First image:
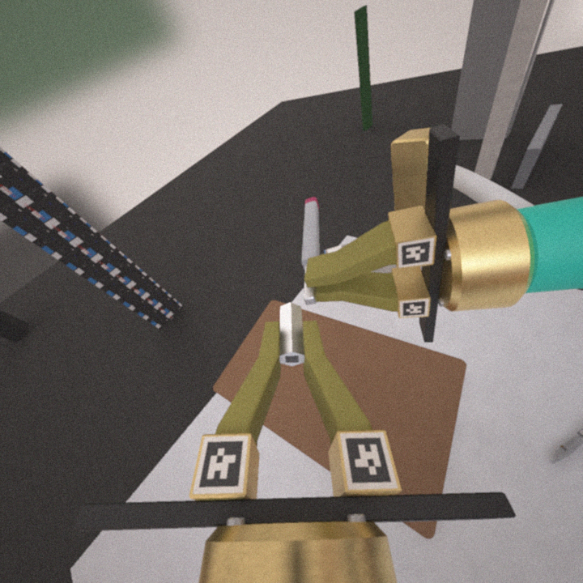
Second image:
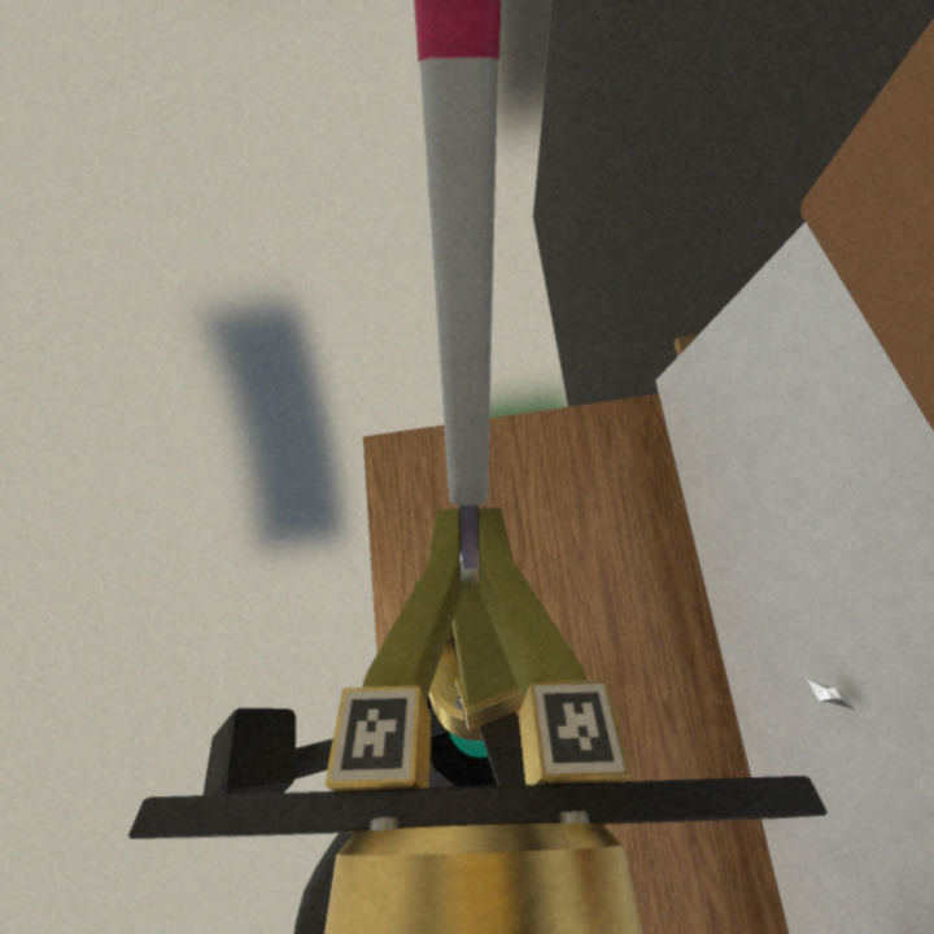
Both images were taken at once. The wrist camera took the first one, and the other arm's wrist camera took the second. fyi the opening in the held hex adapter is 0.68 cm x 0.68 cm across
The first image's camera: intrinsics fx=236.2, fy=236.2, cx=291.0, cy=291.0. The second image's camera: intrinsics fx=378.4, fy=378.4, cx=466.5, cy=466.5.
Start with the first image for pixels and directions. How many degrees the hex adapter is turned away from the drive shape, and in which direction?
18° clockwise
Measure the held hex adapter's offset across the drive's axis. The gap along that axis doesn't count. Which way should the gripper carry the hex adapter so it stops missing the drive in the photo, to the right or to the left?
It should carry it to the right.
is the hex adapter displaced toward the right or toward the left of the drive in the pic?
toward the left
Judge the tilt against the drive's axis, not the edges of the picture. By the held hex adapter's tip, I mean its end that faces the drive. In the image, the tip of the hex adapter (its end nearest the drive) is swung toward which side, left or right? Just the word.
left
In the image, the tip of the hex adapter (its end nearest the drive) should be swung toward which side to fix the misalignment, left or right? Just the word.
right
